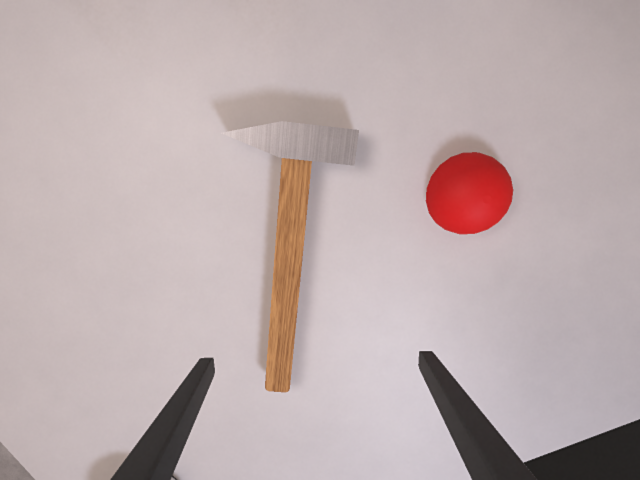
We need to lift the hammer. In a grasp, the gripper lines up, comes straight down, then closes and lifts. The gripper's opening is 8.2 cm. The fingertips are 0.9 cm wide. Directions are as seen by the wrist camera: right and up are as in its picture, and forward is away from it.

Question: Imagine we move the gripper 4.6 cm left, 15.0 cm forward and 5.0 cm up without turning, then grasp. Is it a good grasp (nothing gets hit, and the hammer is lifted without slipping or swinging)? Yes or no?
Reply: No

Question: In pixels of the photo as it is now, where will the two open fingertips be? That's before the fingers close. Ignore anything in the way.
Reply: [216, 239] and [312, 237]

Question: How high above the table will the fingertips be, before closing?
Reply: 1.0 cm
